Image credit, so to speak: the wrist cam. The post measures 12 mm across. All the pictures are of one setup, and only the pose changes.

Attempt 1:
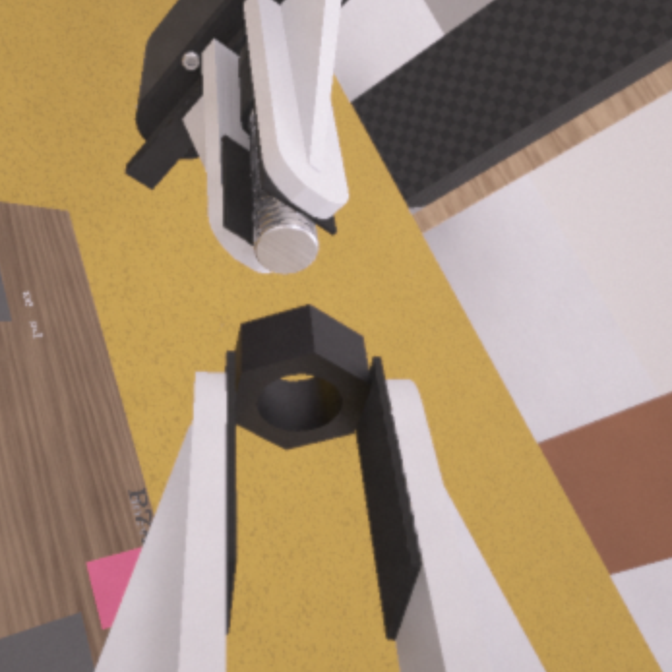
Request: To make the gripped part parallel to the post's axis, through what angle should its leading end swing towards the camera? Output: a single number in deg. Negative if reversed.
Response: 0
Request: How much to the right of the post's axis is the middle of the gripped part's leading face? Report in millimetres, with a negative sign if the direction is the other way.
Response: 0.0
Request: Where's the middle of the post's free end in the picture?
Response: (286, 251)
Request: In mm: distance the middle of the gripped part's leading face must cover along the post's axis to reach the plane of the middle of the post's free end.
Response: 25.1 mm

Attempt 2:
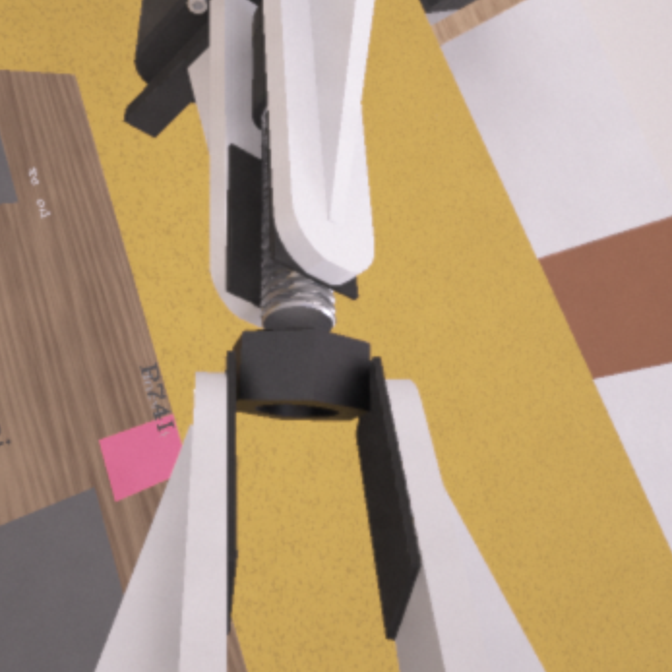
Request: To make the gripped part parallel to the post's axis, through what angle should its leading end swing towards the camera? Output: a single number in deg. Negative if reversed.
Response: -17
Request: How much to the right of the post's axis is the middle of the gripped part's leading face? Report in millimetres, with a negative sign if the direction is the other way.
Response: 0.1
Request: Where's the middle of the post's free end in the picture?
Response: (298, 324)
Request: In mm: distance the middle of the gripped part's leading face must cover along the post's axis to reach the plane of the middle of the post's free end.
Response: 3.4 mm

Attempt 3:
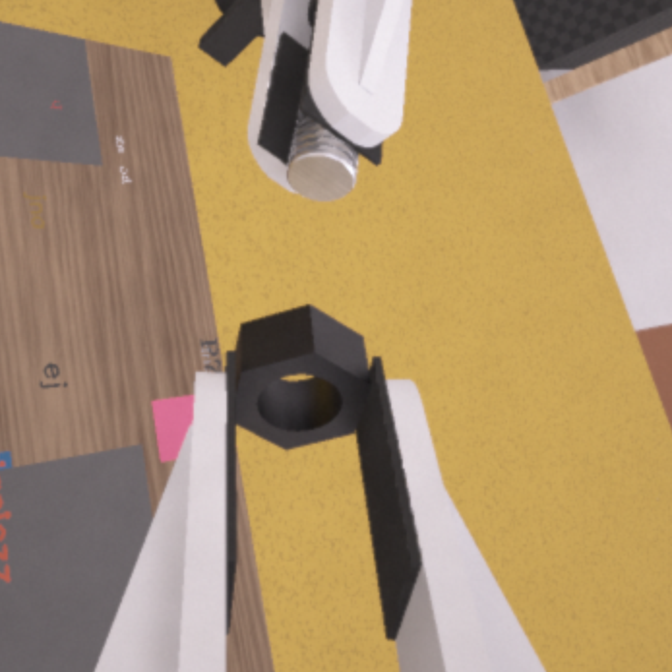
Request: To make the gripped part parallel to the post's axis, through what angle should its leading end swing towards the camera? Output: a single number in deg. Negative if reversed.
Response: 12
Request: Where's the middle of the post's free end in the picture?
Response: (320, 179)
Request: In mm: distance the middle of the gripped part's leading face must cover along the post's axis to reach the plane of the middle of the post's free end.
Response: 26.3 mm

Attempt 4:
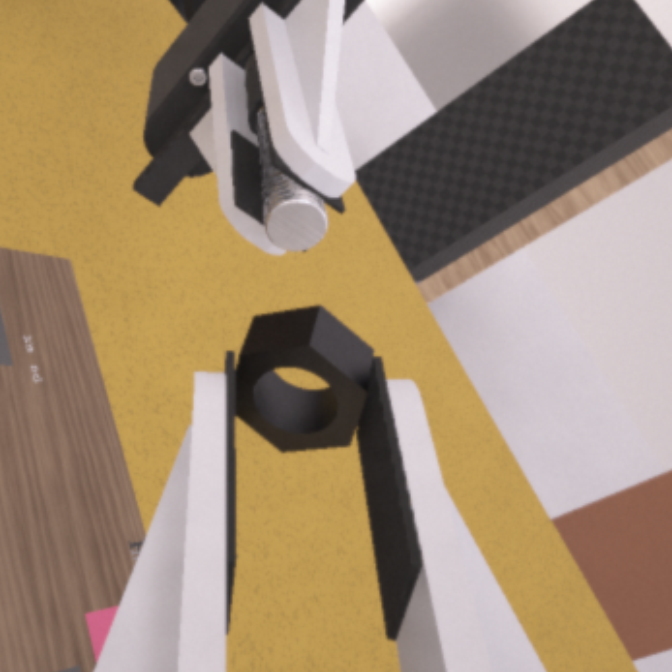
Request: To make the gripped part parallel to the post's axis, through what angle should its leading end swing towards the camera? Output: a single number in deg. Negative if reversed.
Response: 4
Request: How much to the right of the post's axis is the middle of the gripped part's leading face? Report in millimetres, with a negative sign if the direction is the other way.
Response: -1.1
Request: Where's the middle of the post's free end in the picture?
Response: (296, 226)
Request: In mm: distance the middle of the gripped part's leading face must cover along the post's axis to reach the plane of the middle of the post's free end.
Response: 30.3 mm
